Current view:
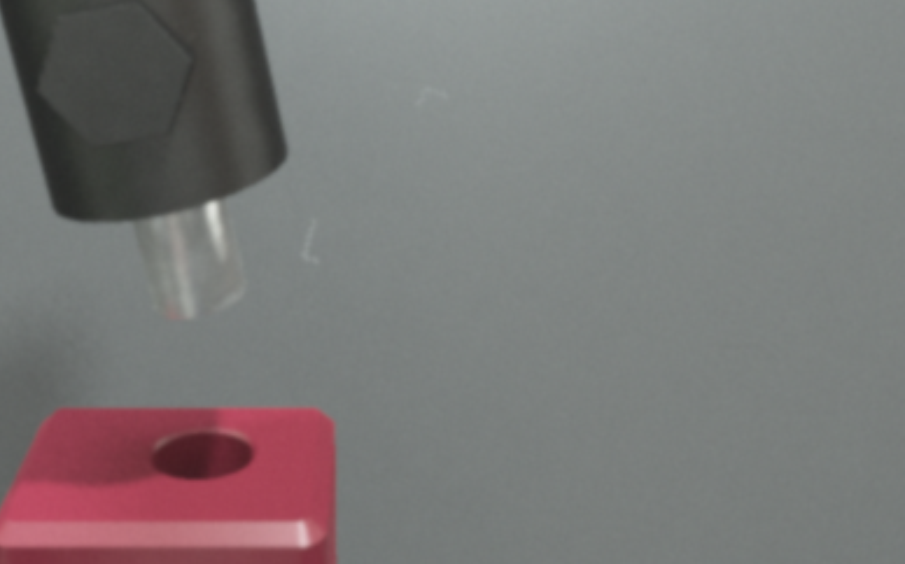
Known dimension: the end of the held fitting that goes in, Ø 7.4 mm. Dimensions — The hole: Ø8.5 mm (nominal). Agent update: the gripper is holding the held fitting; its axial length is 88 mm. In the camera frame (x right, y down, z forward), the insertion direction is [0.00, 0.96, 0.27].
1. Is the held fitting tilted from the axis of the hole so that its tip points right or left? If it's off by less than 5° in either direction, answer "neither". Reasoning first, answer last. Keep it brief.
Tip at (201, 299)
20 mm back along its center line: (142, 57)
If it were straight, that would be at (192, 51)
The difference has a component of 50.4 px left
At about 13.48 px/mm, that's 50.4 / 13.48 = 3.7 mm
Its tail end leans asin(3.7 / 20) = 11° that way, so its tip points right
Final answer: right

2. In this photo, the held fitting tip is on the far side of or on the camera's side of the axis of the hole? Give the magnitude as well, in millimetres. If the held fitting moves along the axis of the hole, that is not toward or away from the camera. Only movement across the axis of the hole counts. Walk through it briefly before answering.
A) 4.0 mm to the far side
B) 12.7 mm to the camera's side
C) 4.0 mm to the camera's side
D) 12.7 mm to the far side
Tip at (201, 299), hole at (203, 452)
Gap along the axis ≈ 15.6 mm
Pushed straight in, it lands at (207, 476)
Its miss has a component of 23.7 px towards the camera
Scale that way ≈ 5.94 px/mm
Offset = 23.7 / 5.94 = 4.0 mm
Final answer: C

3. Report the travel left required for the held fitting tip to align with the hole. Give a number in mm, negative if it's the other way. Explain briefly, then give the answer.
Tip at (201, 299), hole at (203, 452)
Gap along the axis ≈ 15.6 mm
Pushed straight in, it lands at (207, 476)
Its miss has a component of 3.9 px right
Scale that way ≈ 12.17 px/mm
Offset = 3.9 / 12.17 = 0.3 mm
Final answer: 0.3

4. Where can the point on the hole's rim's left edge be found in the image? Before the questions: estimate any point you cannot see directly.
(152, 456)

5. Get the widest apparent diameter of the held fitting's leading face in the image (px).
95 px

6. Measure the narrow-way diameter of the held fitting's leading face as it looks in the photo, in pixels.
35 px

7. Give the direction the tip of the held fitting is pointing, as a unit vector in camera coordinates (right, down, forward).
[0.19, 0.94, 0.28]

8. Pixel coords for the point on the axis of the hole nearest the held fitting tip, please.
(196, 280)
